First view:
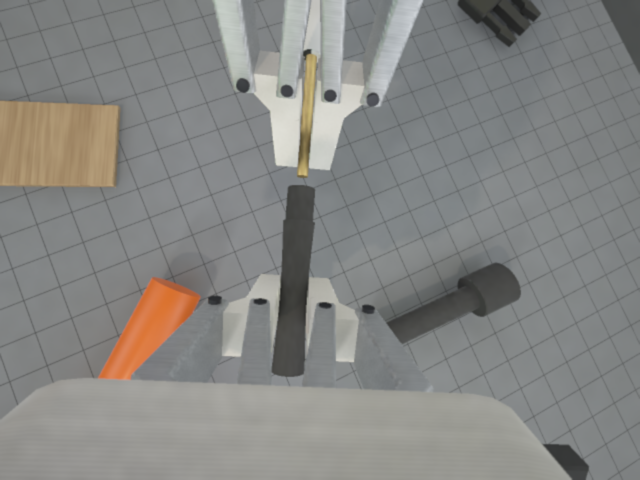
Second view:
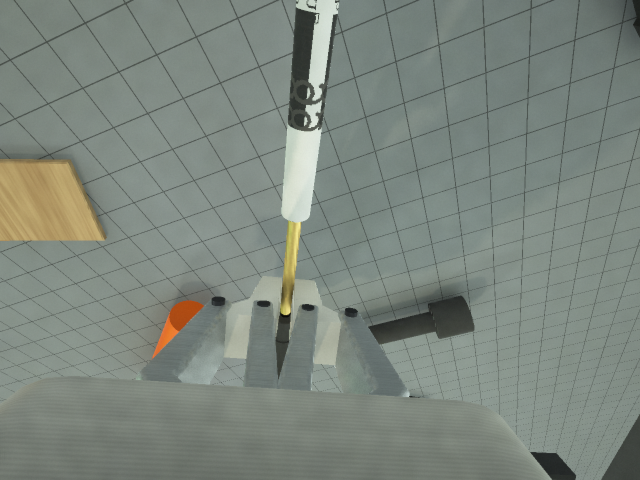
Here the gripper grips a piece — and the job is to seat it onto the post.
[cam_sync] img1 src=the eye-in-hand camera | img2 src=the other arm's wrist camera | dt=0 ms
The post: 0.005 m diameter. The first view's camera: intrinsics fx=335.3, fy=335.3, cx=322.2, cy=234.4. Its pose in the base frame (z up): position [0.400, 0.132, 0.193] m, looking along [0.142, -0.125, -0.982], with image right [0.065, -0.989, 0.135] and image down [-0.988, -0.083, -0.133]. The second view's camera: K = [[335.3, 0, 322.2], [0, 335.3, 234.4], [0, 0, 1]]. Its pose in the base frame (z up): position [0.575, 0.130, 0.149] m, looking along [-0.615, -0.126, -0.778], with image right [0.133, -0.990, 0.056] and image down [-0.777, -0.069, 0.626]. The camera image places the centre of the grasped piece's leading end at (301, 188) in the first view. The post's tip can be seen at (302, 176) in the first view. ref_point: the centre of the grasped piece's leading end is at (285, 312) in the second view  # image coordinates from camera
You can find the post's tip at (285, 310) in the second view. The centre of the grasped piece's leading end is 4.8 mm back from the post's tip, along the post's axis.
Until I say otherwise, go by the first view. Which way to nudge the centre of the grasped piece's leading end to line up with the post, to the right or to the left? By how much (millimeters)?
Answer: 0 mm

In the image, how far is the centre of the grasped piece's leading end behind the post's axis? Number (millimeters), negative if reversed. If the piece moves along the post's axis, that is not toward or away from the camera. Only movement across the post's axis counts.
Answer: 2

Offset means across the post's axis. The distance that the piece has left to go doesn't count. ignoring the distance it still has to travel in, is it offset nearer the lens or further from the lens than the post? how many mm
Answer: further from the lens, 2 mm

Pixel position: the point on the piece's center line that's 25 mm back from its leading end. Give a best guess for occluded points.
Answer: (297, 242)

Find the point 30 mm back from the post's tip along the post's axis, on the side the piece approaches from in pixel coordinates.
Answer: (297, 243)

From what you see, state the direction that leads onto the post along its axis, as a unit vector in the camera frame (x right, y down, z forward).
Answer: [0.07, -0.99, 0.11]

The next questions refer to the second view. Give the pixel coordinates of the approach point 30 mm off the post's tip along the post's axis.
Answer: (281, 344)

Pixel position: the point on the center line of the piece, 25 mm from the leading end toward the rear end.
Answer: (282, 340)

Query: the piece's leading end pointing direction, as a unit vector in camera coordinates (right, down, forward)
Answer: [0.13, -0.75, -0.65]

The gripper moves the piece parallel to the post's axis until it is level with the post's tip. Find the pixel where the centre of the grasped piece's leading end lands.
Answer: (286, 306)

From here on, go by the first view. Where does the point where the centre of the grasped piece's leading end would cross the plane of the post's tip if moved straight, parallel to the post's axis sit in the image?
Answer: (302, 177)
